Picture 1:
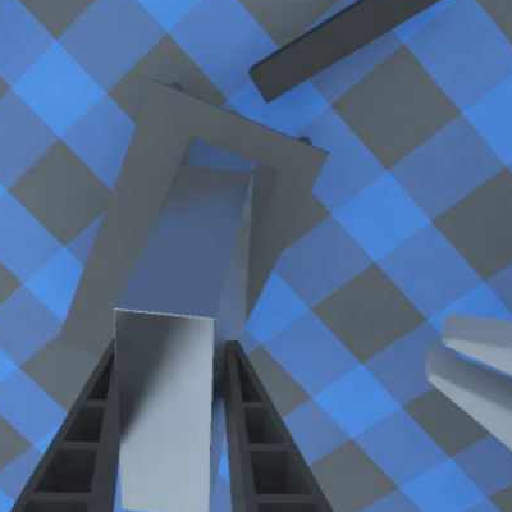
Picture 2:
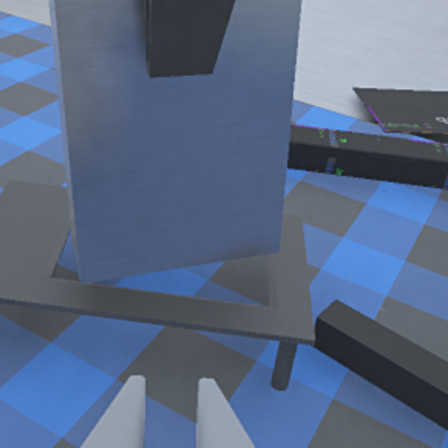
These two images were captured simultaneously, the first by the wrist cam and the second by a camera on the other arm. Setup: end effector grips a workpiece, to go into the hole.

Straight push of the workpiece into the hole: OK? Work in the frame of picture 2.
No. Tilt the workpiece's back end 5° right, pivoting on its leading end. Roll it 20° clockwise, as seen from its back end. Move the workpiece 5.7 mm to the far side. Then guide it straight in.

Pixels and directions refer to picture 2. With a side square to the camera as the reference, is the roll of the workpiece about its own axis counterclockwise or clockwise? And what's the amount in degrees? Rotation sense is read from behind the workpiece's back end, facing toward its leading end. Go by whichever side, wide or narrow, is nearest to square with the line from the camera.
counterclockwise, 14°
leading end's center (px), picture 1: (216,250)
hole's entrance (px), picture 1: (200,239)
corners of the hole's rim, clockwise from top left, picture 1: (196,138), (277,172), (204,330), (130,300)
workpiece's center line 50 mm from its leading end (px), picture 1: (188,341)
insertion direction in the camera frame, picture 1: [0.14, -0.36, 0.92]
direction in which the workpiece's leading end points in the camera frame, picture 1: [0.17, -0.43, 0.89]
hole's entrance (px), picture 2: (164,259)
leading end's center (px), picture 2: (173,246)
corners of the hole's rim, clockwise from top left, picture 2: (72,220), (268,245), (269,303), (50,274)
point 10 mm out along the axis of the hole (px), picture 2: (167,231)
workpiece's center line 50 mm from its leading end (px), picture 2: (172,80)
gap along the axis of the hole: 9.4 mm
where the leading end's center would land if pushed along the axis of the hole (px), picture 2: (171,272)
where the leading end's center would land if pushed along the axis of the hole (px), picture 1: (219,239)
